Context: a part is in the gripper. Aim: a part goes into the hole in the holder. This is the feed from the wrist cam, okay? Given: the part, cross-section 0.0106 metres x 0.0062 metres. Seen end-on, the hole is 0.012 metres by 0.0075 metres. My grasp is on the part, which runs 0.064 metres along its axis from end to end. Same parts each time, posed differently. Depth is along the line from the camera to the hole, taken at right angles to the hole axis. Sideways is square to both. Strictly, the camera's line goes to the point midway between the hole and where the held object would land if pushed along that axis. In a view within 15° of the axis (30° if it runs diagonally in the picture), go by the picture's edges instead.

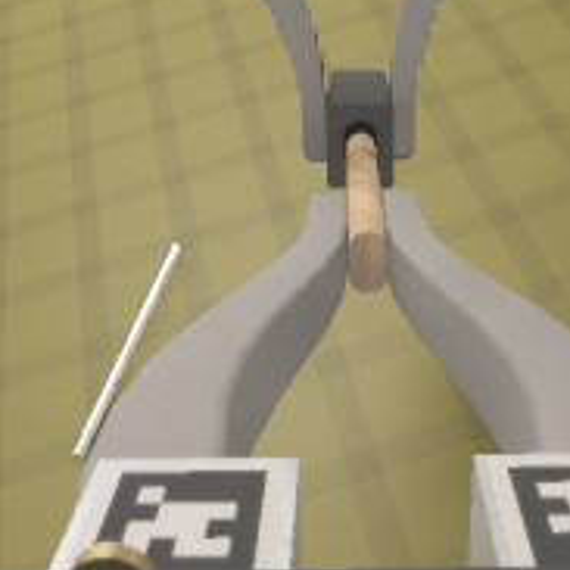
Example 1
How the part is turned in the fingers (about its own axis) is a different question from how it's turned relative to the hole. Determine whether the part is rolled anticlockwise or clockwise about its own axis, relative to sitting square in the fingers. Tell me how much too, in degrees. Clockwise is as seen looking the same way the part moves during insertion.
0 degrees
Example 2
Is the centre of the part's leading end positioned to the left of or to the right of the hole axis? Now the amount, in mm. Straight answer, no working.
0 mm
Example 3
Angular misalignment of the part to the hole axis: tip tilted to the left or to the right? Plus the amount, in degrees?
0 degrees
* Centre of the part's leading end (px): (360, 155)
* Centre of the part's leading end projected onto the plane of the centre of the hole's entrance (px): (360, 147)
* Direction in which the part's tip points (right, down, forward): [-0.01, -0.33, 0.94]

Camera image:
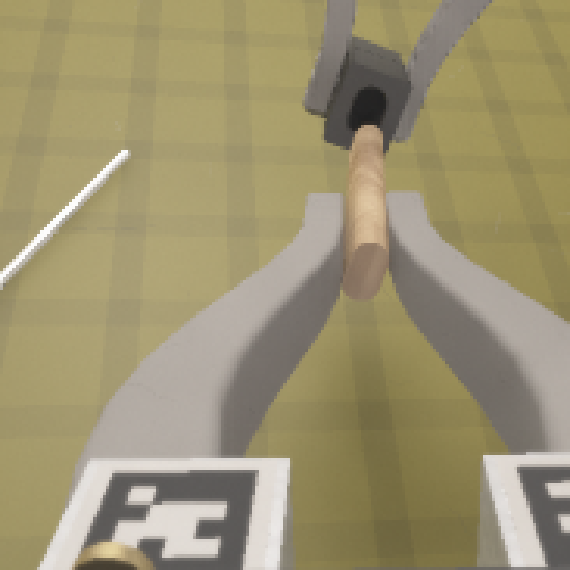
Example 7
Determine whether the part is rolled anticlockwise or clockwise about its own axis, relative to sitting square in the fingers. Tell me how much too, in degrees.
Clockwise, 20 degrees
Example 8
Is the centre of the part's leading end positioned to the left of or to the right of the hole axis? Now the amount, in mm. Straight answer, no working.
Left, 1 mm
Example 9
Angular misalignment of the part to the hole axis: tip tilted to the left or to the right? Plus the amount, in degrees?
Right, 1 degree
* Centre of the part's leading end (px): (365, 146)
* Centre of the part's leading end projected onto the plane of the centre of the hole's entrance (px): (364, 134)
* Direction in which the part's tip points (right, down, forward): [0.01, -0.39, 0.92]

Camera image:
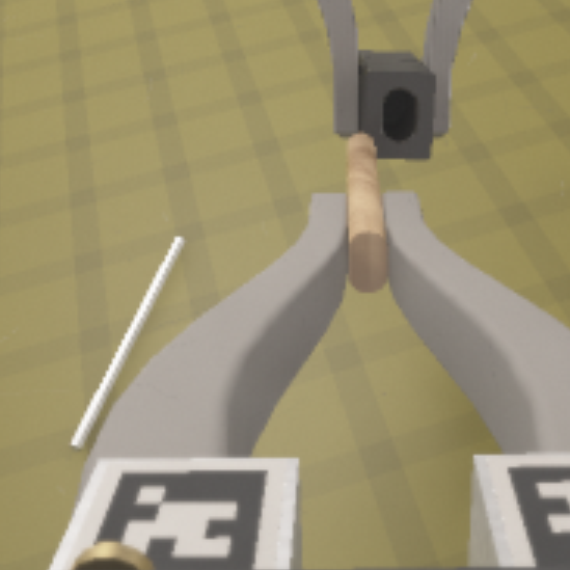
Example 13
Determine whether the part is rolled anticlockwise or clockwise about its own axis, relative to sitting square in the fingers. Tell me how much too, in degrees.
0 degrees
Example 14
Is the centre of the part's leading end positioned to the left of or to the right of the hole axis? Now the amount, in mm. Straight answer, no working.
Left, 9 mm
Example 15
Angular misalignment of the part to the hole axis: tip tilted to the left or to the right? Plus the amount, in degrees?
Right, 2 degrees
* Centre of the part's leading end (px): (360, 155)
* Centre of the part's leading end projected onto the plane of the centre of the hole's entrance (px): (360, 152)
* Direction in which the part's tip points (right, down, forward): [-0.01, -0.33, 0.94]

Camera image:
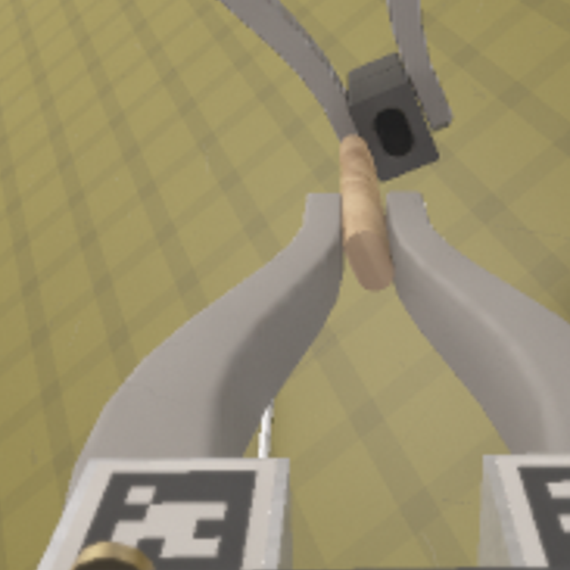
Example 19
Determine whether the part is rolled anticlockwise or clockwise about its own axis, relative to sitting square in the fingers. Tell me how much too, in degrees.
Anticlockwise, 23 degrees
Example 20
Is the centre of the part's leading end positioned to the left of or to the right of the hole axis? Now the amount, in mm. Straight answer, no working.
Left, 9 mm
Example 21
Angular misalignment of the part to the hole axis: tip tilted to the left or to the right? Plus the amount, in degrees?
Left, 1 degree
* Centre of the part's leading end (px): (357, 157)
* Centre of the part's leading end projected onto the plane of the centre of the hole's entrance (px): (356, 148)
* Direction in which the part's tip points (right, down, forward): [-0.03, -0.32, 0.95]

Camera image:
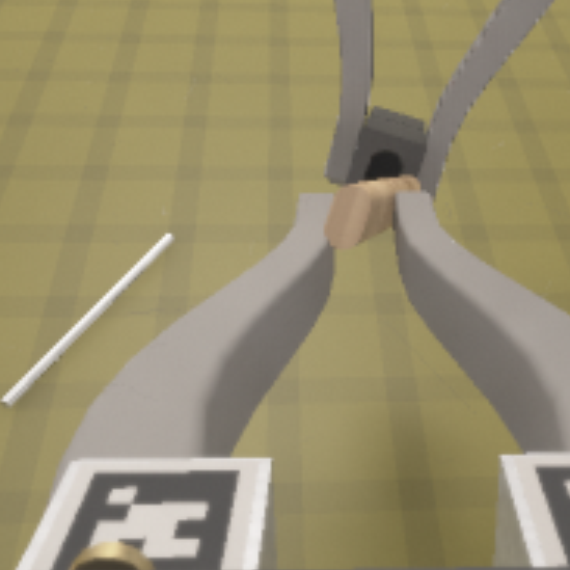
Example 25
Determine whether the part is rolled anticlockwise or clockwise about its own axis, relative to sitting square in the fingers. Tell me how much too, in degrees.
Clockwise, 20 degrees
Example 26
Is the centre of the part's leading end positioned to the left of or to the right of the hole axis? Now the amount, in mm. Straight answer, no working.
Right, 5 mm
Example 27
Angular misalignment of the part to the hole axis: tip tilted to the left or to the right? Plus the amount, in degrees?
Right, 7 degrees
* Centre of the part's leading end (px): (404, 198)
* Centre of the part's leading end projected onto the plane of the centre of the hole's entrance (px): (404, 192)
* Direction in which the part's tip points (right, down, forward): [0.19, -0.07, 0.98]

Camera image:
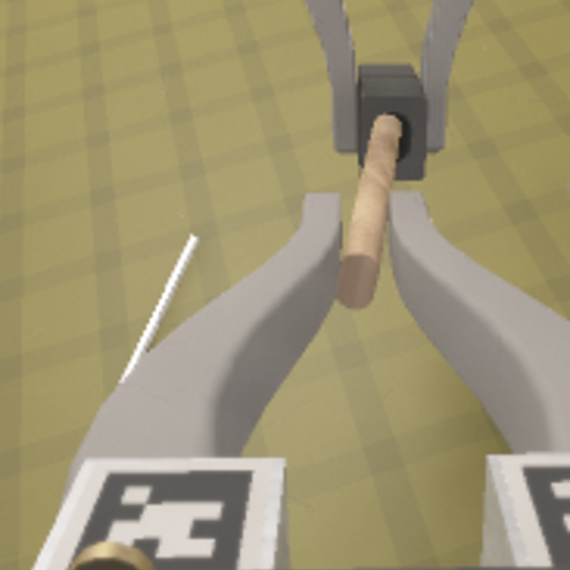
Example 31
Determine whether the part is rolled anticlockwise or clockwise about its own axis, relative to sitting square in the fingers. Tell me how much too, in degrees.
Clockwise, 11 degrees
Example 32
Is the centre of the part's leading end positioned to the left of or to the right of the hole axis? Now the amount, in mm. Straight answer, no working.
Left, 2 mm
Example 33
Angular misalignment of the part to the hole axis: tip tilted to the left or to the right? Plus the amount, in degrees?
Right, 6 degrees
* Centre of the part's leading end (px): (385, 136)
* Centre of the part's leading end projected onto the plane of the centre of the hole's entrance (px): (383, 126)
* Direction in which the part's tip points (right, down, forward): [0.10, -0.45, 0.89]

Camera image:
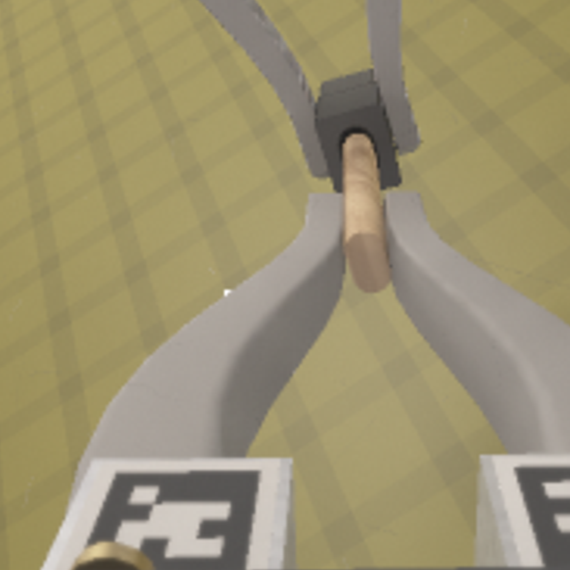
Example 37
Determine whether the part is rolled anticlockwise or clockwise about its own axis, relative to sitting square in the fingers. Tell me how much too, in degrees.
Anticlockwise, 16 degrees
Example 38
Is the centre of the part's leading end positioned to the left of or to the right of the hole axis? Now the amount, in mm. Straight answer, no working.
0 mm
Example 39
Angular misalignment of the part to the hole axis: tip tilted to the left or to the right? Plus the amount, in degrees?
0 degrees
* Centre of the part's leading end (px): (360, 155)
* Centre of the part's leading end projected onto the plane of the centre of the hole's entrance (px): (360, 152)
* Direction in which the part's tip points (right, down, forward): [-0.01, -0.33, 0.94]

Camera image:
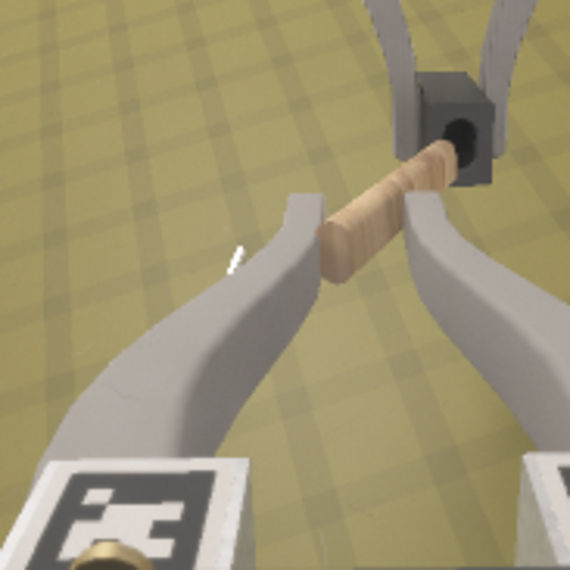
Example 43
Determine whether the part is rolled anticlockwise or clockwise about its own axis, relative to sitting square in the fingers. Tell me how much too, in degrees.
Anticlockwise, 5 degrees
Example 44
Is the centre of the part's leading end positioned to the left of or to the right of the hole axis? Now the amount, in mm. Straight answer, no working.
Left, 5 mm
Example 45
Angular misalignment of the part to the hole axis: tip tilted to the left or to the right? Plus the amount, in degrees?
Right, 19 degrees
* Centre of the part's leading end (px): (442, 163)
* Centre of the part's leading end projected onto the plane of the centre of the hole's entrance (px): (437, 151)
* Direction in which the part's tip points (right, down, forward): [0.36, -0.28, 0.89]
